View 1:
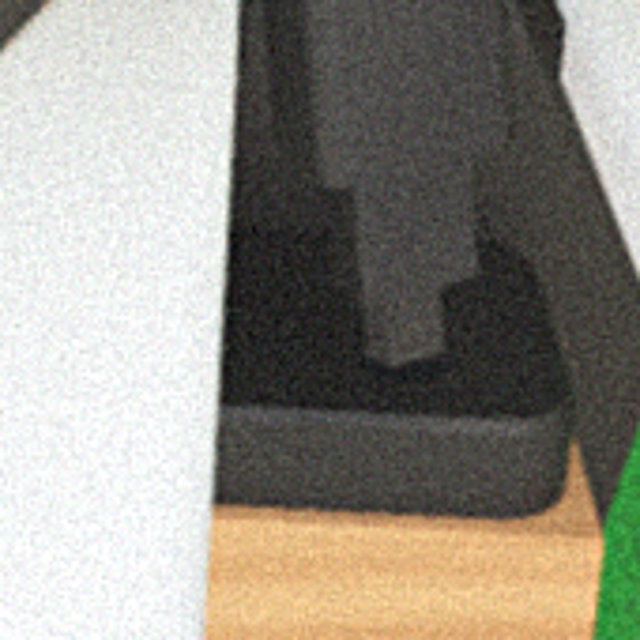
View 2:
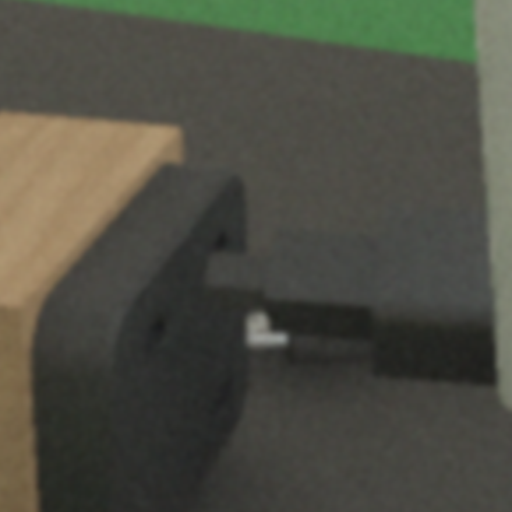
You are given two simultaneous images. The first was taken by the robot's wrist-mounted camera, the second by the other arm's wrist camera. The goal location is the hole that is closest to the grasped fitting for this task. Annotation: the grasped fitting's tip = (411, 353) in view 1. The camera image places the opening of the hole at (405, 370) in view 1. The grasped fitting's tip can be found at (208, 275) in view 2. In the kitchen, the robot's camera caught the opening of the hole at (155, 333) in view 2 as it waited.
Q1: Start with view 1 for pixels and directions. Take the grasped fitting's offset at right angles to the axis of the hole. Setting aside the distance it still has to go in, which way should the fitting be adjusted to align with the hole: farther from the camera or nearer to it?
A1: Farther

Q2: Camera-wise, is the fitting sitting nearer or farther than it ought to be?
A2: nearer
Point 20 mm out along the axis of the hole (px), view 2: (319, 353)

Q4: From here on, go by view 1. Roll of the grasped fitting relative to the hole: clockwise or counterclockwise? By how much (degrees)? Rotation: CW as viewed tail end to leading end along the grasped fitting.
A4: Counterclockwise, 24°

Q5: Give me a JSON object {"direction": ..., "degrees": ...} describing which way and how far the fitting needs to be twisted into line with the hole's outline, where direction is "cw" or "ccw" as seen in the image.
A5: {"direction": "cw", "degrees": 24}
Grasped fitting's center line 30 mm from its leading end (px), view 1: (385, 30)
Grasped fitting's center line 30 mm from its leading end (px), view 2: (468, 295)
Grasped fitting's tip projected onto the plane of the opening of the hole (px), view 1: (406, 419)

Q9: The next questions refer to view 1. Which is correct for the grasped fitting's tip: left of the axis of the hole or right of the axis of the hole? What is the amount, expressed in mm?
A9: Right, 0.4 mm
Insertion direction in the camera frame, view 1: [-0.04, 0.96, 0.27]
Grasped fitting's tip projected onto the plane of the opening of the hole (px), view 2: (154, 269)
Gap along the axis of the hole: 6.6 mm
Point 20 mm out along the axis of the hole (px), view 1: (420, 175)

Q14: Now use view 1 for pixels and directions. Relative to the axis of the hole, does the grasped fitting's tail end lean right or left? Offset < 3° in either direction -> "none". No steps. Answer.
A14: Left
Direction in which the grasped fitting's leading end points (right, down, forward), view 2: [-0.98, -0.06, 0.20]
